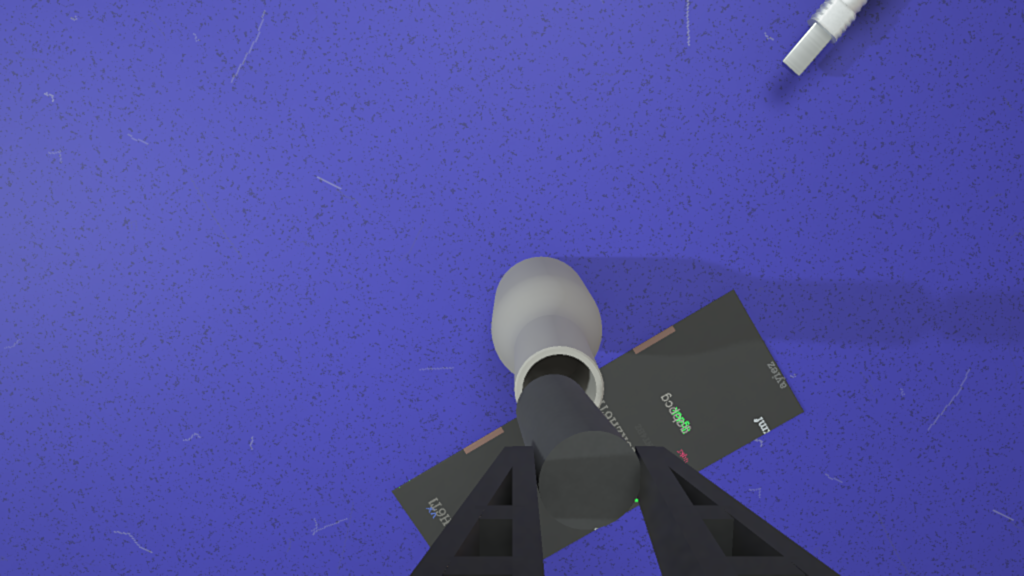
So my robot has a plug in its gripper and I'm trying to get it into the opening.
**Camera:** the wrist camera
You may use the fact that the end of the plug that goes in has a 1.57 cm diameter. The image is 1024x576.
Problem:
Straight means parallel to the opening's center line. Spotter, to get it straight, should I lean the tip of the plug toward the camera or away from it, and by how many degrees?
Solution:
Away from the camera, 2°

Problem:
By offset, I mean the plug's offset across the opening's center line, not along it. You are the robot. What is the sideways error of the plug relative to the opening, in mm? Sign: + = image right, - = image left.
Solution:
-2.3 mm

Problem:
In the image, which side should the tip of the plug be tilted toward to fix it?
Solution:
Right

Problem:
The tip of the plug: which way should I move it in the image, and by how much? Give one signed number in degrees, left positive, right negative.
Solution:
-8°

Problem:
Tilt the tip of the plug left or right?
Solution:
Right
